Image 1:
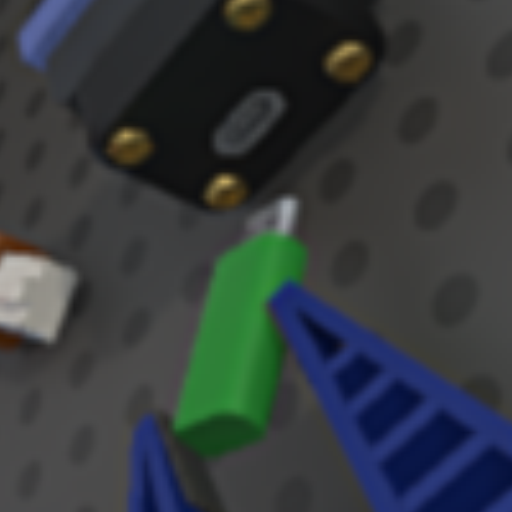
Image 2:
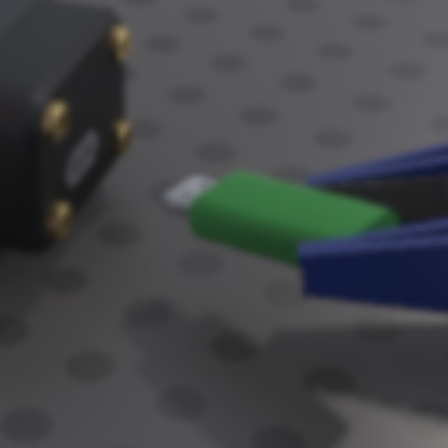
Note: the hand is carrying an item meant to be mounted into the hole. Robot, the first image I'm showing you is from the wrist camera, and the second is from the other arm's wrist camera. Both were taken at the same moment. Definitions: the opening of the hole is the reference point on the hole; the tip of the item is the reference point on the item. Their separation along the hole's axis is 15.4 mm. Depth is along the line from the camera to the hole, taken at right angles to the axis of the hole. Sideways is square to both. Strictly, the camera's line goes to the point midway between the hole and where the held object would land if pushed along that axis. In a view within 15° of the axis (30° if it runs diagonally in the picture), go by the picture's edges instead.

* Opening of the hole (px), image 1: (248, 123)
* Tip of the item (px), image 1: (273, 212)
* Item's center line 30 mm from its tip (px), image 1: (223, 414)
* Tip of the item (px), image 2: (179, 193)
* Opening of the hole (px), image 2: (81, 158)
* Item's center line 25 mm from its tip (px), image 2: (320, 232)
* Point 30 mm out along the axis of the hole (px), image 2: (285, 195)
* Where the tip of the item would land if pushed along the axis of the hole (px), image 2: (76, 173)
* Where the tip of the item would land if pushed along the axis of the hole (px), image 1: (245, 138)
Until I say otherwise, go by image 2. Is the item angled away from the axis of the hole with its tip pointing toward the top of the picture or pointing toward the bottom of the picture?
Up
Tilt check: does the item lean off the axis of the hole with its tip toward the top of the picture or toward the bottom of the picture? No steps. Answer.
Up
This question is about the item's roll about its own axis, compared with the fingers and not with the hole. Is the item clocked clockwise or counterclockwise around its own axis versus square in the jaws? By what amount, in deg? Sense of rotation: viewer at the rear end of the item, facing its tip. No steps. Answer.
Counterclockwise, 7°
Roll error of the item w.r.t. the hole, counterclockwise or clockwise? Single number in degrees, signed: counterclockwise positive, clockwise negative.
0
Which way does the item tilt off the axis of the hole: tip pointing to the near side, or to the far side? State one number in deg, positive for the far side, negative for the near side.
26
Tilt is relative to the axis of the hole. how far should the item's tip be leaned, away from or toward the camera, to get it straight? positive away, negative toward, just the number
-26°
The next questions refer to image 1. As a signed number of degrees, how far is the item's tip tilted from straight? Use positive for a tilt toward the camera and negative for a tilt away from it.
+5°
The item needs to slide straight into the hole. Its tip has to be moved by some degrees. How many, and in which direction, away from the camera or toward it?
5 degrees, away from the camera.
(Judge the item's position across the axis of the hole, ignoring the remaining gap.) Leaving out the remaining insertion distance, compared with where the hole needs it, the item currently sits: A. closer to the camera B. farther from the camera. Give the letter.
B
